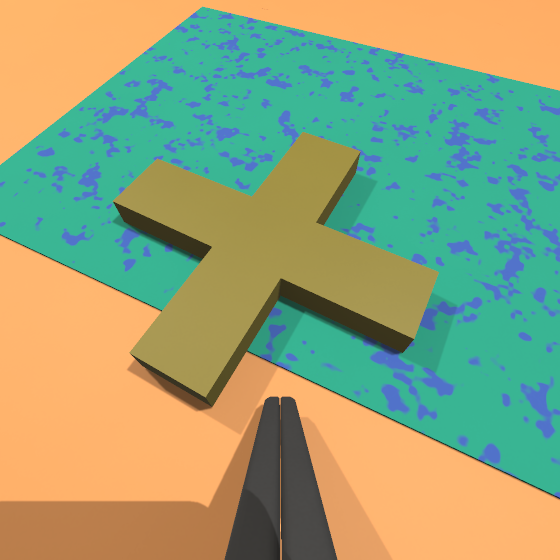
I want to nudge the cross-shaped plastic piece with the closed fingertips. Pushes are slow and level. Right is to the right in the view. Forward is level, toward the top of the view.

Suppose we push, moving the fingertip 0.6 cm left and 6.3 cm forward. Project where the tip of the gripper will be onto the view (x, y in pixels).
[265, 234]

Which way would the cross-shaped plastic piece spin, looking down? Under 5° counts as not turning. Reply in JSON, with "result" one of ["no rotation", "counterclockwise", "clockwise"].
{"result": "no rotation"}
